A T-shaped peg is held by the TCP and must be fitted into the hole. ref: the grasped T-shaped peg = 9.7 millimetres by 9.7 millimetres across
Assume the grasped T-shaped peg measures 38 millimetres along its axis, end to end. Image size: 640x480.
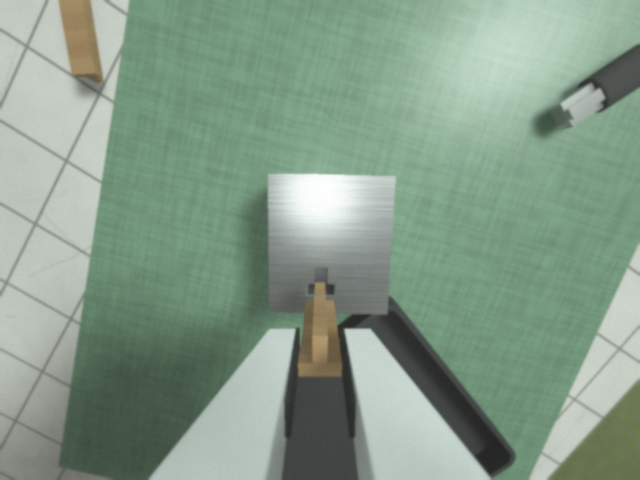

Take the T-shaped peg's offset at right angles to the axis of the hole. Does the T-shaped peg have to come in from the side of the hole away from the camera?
Yes
